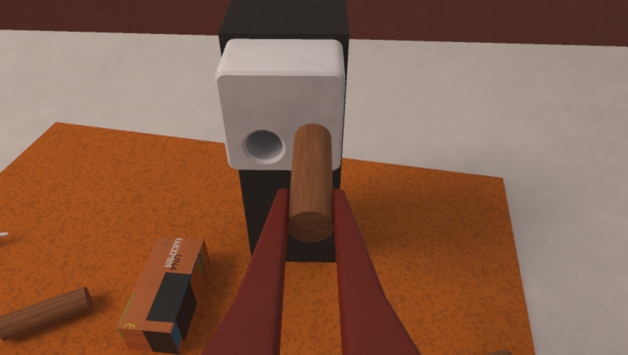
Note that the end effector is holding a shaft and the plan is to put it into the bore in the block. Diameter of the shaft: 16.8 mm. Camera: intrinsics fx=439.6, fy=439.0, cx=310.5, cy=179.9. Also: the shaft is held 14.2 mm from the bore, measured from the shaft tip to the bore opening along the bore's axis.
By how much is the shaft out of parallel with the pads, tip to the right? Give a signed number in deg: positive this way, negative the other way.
+1
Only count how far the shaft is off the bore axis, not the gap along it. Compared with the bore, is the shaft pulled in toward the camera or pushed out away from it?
Pulled in
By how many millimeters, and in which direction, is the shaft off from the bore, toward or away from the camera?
19.1 mm toward the camera
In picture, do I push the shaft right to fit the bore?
No
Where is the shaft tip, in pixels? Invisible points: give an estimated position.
[312, 138]
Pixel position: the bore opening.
[263, 147]
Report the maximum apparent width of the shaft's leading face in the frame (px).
37 px
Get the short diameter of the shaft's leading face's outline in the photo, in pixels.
30 px
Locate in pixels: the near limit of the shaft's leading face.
[314, 123]
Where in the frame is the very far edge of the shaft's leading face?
[310, 153]
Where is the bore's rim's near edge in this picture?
[264, 132]
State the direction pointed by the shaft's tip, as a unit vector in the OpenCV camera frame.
[0.02, -0.67, 0.74]
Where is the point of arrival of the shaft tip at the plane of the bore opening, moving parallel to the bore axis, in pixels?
[313, 120]
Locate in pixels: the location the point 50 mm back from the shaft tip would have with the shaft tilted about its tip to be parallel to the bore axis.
[310, 221]
